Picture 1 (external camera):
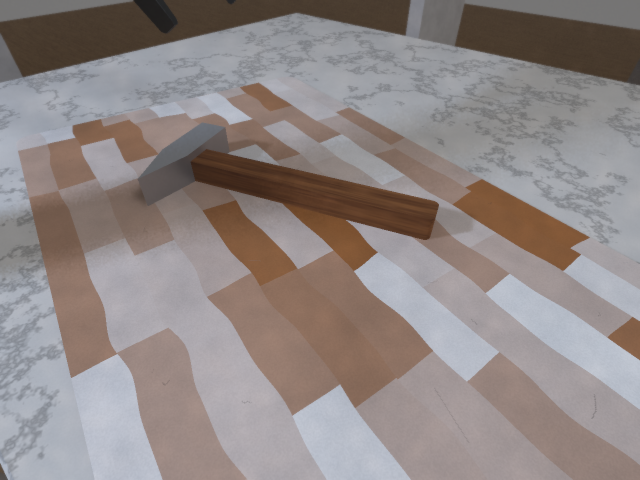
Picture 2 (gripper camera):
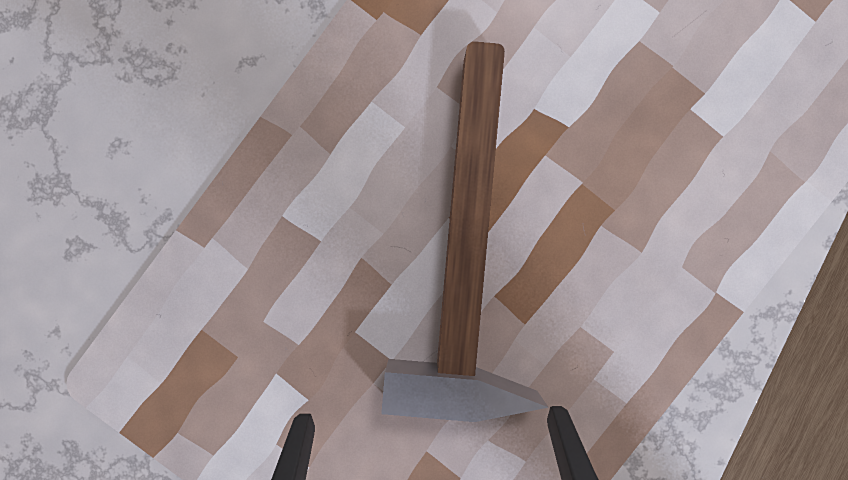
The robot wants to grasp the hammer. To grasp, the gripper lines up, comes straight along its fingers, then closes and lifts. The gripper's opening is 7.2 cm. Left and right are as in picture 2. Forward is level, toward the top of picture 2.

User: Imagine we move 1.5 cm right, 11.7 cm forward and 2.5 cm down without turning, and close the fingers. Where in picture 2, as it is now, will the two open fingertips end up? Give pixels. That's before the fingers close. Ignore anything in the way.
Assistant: [371, 65] and [573, 59]

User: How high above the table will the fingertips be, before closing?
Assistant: 7.9 cm

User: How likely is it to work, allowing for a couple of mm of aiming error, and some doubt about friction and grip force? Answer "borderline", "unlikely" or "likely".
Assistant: unlikely

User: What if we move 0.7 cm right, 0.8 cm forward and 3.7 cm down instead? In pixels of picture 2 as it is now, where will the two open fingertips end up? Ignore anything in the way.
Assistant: [355, 356] and [538, 351]

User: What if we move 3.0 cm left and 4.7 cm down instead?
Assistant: [272, 368] and [444, 363]
